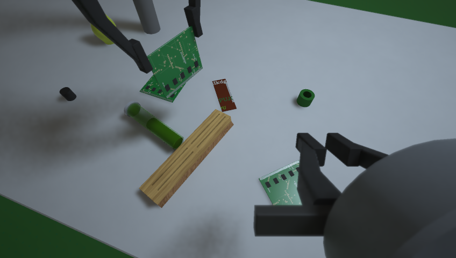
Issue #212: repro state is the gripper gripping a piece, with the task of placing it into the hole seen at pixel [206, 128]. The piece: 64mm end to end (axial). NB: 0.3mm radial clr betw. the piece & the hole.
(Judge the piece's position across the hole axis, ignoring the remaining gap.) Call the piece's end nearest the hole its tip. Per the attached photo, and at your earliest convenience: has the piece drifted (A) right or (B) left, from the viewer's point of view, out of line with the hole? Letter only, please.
B
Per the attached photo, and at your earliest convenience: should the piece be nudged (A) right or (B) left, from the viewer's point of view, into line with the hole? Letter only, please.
A
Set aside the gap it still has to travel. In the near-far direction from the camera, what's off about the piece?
It's too far from the camera.
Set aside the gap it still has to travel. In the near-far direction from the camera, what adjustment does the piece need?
Move it nearer the camera.
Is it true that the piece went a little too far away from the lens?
Yes
